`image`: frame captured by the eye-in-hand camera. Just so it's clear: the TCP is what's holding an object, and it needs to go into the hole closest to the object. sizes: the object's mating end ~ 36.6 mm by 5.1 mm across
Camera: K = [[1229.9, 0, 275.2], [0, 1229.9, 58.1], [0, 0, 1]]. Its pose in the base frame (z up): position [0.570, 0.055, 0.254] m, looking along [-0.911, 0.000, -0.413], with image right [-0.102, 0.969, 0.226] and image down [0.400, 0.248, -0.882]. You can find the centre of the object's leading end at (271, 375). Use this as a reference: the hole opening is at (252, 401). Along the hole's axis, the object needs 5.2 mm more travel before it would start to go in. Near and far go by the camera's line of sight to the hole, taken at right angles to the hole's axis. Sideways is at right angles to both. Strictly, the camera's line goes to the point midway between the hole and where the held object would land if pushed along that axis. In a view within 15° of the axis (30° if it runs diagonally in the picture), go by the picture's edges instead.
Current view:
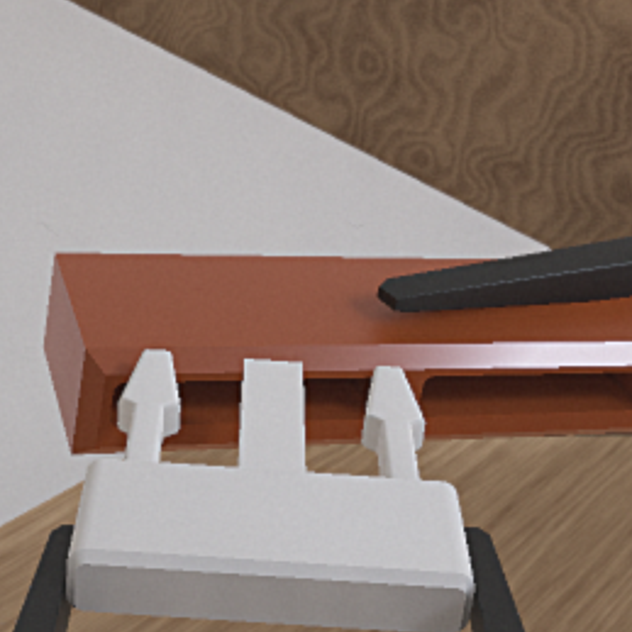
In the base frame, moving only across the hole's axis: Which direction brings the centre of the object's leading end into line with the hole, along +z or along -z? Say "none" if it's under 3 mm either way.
-z
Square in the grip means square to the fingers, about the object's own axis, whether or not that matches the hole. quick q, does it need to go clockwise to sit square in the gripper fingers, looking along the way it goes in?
no
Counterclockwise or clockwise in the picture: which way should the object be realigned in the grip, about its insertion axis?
counterclockwise
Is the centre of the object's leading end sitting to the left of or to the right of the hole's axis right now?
Right
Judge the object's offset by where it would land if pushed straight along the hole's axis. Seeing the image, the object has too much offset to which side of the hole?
The right
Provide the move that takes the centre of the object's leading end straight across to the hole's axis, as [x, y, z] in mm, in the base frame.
[1.1, 0.7, -6.8]
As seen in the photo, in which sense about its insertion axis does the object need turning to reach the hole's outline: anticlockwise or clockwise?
clockwise
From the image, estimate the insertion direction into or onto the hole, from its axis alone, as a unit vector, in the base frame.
[-0.91, -0.36, -0.19]
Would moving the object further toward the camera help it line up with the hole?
No
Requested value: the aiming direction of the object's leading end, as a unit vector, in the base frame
[-0.99, -0.09, -0.06]
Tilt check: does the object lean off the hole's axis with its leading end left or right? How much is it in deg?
Right, 18°
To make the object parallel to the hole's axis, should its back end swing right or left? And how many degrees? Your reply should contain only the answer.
Right, 18°
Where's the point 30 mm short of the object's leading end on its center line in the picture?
(270, 550)
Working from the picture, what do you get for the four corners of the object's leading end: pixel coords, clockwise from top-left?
(142, 349), (403, 367), (398, 400), (141, 382)
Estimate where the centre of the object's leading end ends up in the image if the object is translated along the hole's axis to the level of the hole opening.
(259, 354)
